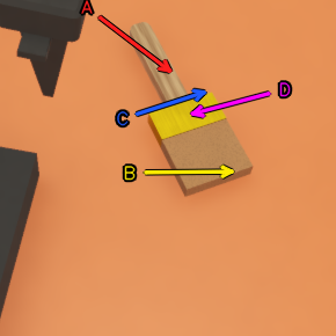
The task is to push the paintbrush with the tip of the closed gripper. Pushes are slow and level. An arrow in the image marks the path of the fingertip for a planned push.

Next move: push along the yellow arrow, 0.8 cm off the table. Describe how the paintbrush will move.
It slides, and turns counterclockwise by about 25° (seen from above).
